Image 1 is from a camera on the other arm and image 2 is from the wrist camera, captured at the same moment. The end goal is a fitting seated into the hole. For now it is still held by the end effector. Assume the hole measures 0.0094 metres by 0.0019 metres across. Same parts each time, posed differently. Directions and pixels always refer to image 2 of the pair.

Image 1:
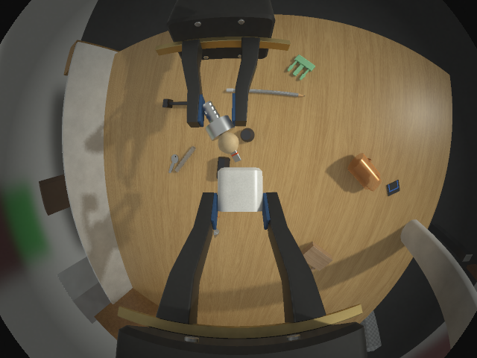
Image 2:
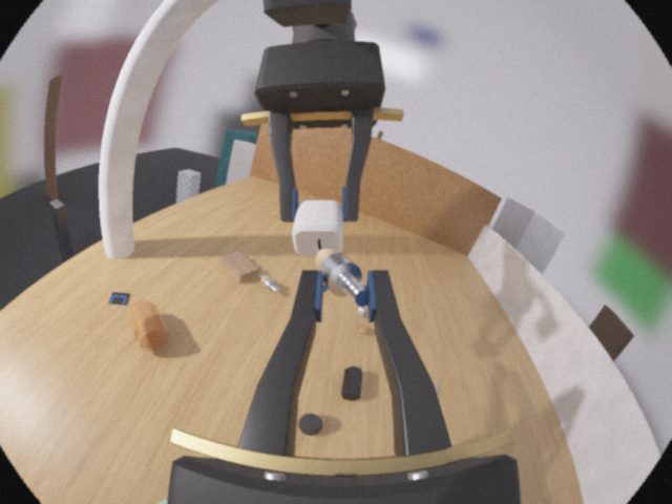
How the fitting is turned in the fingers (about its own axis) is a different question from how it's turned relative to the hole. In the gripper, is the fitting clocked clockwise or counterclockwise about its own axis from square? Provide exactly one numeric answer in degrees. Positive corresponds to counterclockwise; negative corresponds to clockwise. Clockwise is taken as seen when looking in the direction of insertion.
30.0
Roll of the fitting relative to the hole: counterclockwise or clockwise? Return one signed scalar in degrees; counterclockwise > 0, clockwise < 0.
26.2
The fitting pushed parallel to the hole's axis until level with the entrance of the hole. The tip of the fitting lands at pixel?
[319, 244]

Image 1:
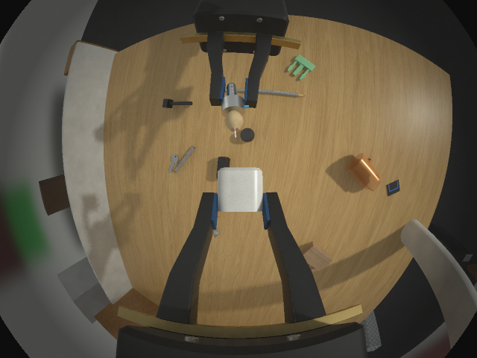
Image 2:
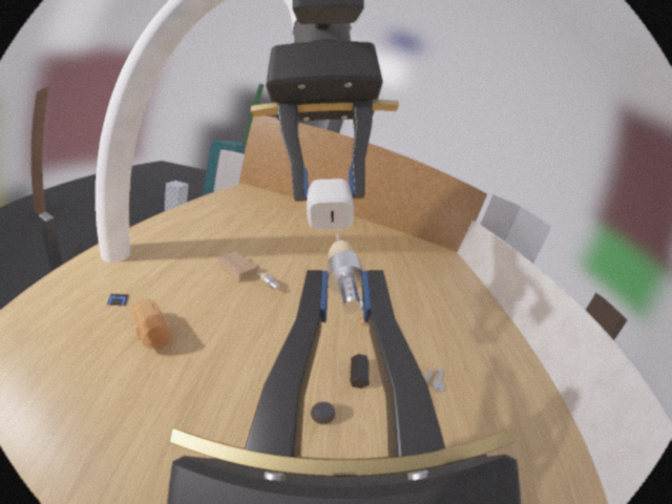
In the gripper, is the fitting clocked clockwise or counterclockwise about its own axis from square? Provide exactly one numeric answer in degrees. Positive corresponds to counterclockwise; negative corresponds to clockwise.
-0.1
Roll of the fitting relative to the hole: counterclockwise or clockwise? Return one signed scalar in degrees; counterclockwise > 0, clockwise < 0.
0.0
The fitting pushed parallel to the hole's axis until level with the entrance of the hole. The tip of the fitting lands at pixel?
[335, 216]
